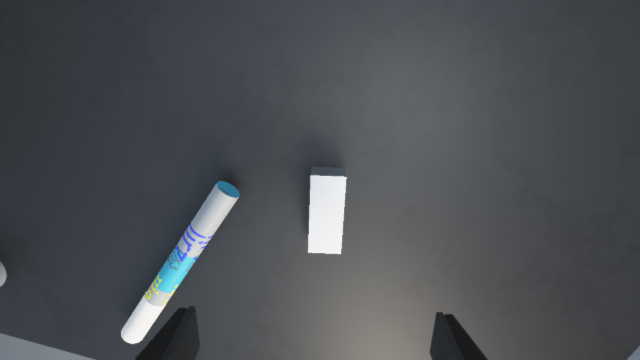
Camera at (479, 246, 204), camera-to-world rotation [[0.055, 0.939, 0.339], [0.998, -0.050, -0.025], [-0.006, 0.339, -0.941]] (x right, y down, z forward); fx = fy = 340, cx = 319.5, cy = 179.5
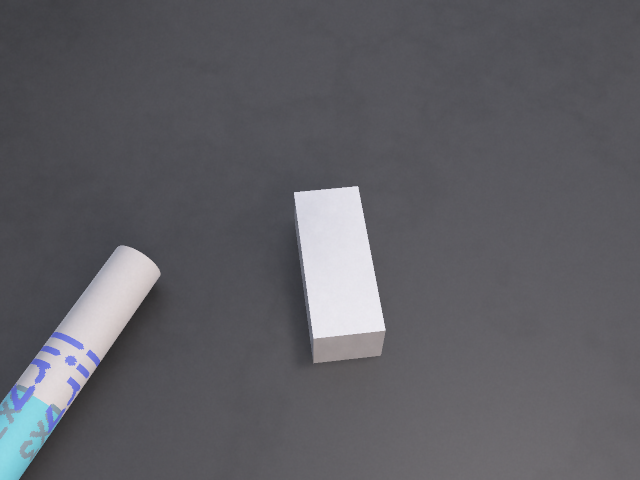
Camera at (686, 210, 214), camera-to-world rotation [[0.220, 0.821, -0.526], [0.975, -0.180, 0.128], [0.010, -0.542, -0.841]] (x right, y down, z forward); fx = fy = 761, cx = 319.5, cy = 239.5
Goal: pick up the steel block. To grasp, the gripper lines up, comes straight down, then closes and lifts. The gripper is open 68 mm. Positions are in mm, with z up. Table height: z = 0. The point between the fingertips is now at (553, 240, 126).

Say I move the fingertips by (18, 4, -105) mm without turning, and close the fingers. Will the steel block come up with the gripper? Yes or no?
No

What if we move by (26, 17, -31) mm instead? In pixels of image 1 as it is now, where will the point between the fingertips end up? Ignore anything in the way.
(364, 321)

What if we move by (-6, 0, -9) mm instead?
(314, 292)

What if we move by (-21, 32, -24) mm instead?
(408, 220)

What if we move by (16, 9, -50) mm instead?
(339, 272)

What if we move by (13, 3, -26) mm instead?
(326, 304)

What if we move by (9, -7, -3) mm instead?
(295, 345)

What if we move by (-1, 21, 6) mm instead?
(392, 340)

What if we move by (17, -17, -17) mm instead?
(271, 332)
